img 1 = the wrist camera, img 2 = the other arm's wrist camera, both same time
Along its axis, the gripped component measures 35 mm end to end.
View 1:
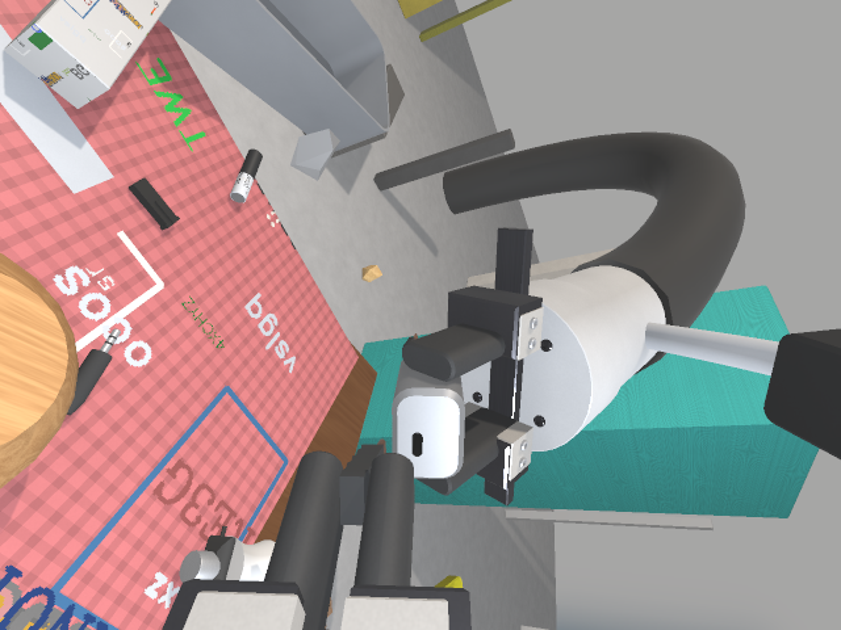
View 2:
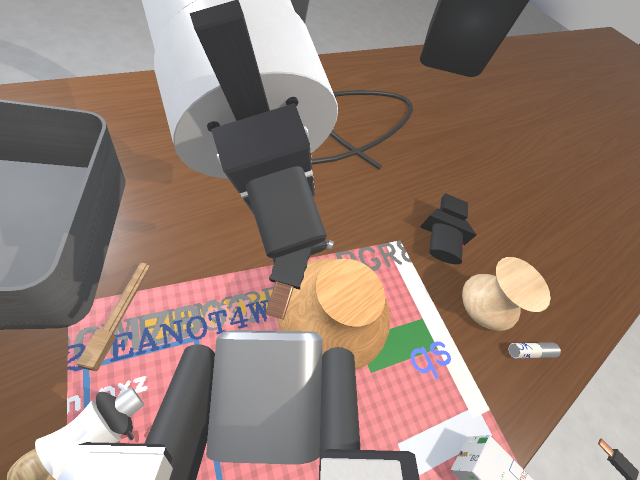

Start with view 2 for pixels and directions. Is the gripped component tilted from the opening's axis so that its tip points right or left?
Left
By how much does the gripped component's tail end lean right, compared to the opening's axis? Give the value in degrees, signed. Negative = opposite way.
15
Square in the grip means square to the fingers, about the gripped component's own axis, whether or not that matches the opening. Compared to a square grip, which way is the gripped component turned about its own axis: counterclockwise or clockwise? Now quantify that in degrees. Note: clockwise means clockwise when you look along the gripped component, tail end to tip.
Counterclockwise, 2°
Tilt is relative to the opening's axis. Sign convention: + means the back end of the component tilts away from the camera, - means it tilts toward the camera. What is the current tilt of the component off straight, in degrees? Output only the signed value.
+3
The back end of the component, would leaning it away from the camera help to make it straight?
No
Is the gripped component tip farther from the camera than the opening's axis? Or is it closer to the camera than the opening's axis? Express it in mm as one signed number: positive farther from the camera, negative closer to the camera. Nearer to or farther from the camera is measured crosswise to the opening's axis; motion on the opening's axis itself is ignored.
10.3
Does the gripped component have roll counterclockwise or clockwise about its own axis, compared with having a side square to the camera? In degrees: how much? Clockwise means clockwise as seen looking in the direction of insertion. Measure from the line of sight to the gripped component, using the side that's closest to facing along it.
Clockwise, 7°
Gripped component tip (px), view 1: (382, 450)
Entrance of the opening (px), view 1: (417, 444)
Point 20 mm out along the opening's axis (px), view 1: (414, 485)
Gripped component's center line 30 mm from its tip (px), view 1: (357, 492)
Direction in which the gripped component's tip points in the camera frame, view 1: [0.12, -0.03, 0.99]
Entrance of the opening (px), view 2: (266, 331)
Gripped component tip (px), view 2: (274, 317)
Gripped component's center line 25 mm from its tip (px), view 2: (293, 255)
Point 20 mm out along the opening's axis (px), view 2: (269, 273)
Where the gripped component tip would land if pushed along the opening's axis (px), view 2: (273, 330)
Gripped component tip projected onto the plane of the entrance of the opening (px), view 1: (384, 441)
